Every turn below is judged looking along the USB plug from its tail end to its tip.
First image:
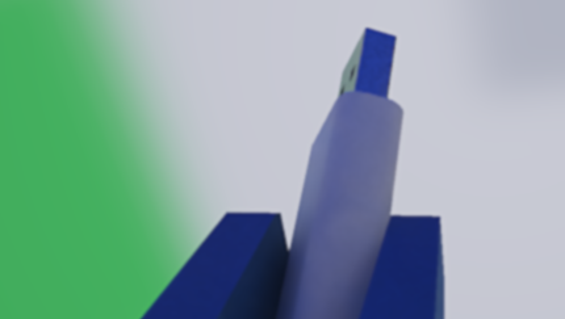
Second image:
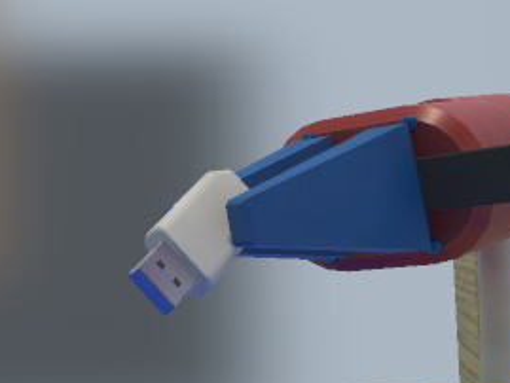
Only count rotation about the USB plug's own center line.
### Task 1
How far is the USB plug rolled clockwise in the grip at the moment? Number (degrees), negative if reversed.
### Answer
+26.2

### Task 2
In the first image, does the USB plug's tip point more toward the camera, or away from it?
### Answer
away
